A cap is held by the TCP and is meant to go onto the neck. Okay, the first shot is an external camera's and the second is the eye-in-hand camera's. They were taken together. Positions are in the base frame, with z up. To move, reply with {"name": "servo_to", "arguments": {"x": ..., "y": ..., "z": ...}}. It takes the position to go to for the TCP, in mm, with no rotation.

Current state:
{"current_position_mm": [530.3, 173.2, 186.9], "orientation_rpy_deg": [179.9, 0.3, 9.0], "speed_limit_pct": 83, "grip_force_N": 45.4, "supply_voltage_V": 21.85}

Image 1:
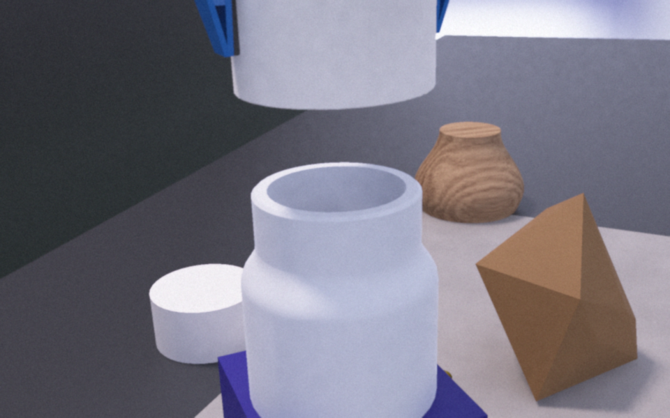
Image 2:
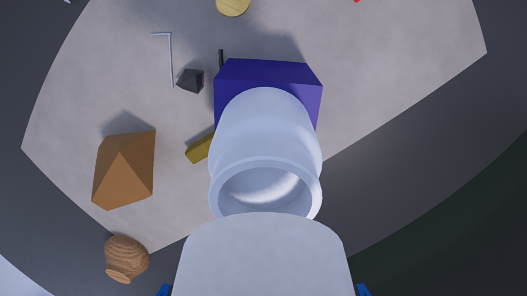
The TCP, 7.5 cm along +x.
{"name": "servo_to", "arguments": {"x": 605.3, "y": 173.2, "z": 186.9}}
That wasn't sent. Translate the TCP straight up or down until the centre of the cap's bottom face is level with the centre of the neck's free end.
{"name": "servo_to", "arguments": {"x": 530.3, "y": 173.2, "z": 155.2}}
